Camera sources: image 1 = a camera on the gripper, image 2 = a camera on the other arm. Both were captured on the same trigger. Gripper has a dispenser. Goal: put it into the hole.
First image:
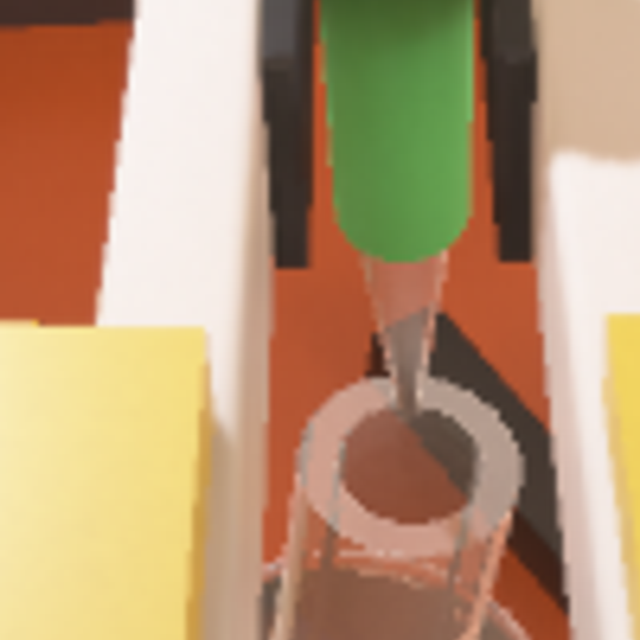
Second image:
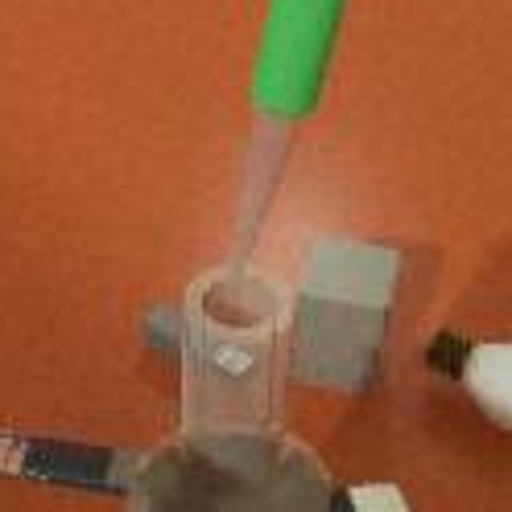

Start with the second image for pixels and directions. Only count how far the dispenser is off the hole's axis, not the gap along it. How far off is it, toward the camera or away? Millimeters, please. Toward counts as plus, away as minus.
+2 mm
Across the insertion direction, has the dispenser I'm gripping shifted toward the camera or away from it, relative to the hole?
It has shifted toward the camera.
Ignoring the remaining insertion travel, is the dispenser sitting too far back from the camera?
No.
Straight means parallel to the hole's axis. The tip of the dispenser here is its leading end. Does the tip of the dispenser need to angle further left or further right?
Further right
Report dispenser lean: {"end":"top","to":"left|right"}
{"end":"top","to":"right"}
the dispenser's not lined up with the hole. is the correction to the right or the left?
to the right
